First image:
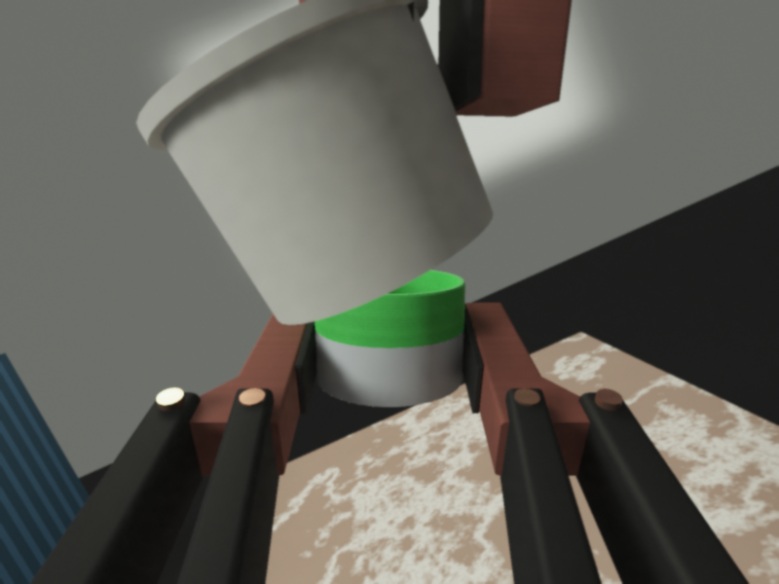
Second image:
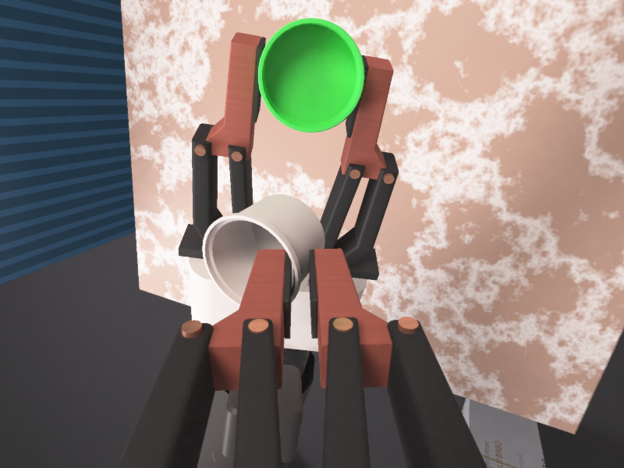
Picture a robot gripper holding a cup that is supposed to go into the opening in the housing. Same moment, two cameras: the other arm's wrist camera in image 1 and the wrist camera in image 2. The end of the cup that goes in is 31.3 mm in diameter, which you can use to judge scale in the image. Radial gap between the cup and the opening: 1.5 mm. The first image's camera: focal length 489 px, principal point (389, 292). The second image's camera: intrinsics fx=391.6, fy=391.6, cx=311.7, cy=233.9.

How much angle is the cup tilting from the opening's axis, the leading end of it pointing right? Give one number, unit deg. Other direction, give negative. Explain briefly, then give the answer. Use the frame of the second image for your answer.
Leading end at (286, 233)
20 mm back along its center line: (258, 257)
If it were straight, that would be at (285, 259)
The difference has a component of 26.8 px left
At about 3.01 px/mm, that's 26.8 / 3.01 = 8.9 mm
Its tail end leans asin(8.9 / 20) = 26° that way, so its leading end points right
Answer: 26

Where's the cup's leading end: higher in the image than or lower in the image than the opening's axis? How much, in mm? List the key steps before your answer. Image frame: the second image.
Leading end at (286, 233), opening at (311, 78)
Gap along the axis ≈ 12.5 mm
Pushed straight in, it lands at (287, 220)
Its miss has a component of 140.3 px down in the image
Scale that way ≈ 2.63 px/mm
Offset = 140.3 / 2.63 = 53.3 mm
Answer: 53.3 mm lower
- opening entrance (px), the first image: (389, 279)
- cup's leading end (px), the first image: (382, 260)
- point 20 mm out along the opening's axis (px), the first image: (389, 197)
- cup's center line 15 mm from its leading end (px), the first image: (329, 155)
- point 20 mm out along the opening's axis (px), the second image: (313, 84)
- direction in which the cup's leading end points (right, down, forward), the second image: [0.42, -0.41, 0.81]
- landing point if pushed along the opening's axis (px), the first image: (382, 350)
